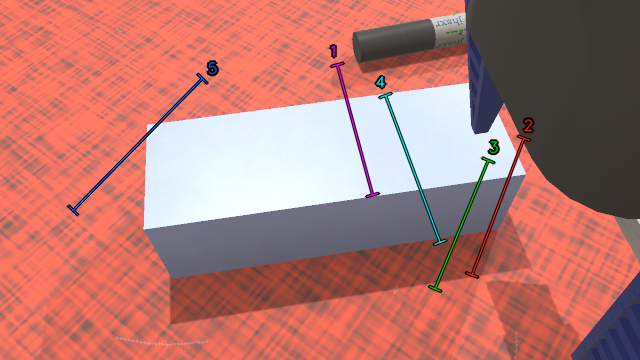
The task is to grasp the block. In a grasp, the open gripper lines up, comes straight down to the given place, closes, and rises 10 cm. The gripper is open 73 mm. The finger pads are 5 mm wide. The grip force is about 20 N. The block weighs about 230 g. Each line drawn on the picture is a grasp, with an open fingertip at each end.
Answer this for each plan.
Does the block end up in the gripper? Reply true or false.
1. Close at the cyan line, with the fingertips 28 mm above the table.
true
